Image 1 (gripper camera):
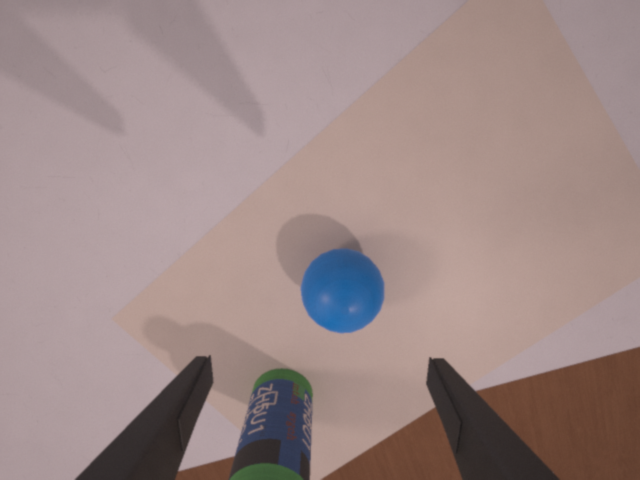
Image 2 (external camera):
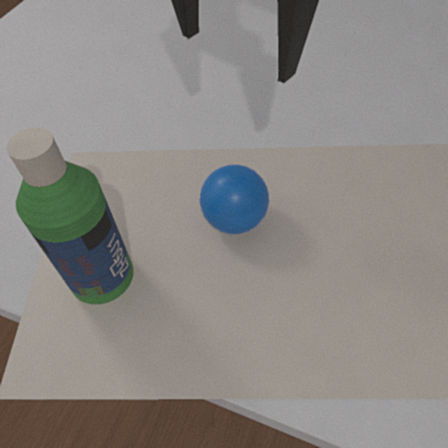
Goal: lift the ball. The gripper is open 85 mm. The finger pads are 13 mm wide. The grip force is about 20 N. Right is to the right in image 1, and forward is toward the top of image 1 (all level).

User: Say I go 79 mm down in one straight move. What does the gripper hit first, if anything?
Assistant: Nothing
